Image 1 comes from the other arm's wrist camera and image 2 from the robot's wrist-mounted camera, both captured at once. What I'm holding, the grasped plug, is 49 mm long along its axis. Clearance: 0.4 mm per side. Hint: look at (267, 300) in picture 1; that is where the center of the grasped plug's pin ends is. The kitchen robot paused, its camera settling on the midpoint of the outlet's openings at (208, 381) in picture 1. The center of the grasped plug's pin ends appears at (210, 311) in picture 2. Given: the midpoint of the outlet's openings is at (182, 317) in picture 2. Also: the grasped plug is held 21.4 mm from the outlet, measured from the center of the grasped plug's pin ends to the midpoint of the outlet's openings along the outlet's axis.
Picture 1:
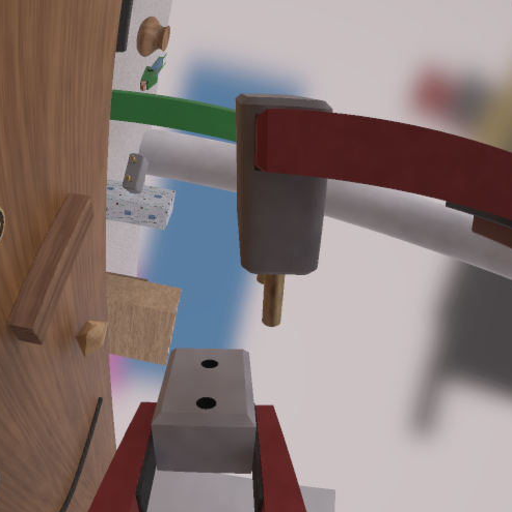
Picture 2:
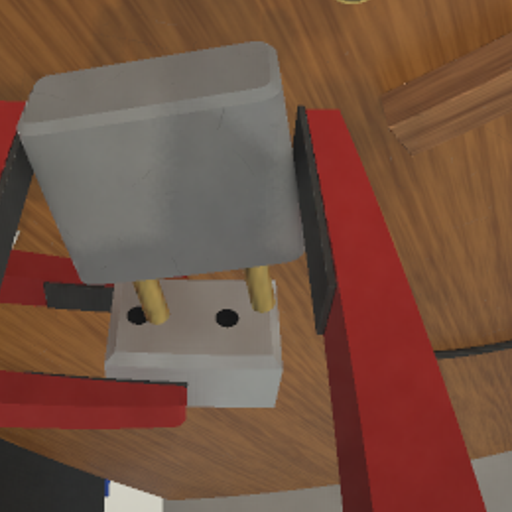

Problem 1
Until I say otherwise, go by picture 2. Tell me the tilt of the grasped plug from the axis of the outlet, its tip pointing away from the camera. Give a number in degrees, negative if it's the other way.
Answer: -1.5

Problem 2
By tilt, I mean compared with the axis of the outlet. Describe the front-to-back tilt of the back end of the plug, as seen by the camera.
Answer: Leaning away from the camera

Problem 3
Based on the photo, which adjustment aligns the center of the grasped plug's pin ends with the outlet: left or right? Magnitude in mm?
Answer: Left, 5.4 mm

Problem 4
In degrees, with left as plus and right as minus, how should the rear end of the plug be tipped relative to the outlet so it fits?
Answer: -12.5°

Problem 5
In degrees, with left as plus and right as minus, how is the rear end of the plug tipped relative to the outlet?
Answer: +12.5°

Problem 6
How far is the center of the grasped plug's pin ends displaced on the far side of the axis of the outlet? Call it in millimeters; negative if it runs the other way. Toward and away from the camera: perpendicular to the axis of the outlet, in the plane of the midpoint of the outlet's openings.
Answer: -14.7

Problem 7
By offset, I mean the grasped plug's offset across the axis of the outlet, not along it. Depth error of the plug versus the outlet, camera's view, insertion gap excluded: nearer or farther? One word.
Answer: nearer

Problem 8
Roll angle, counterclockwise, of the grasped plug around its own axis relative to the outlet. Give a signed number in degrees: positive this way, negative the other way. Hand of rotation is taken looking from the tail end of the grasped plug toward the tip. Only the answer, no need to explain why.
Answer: 0.0

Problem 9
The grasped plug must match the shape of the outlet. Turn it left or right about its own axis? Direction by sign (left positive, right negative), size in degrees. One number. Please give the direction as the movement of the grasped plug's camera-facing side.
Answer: 0.0
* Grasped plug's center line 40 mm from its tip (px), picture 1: (274, 138)
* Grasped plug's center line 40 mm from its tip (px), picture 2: (160, 135)
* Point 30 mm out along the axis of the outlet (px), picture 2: (184, 219)
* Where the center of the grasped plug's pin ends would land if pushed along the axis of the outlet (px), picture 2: (206, 374)
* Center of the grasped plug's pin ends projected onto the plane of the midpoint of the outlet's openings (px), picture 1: (262, 372)
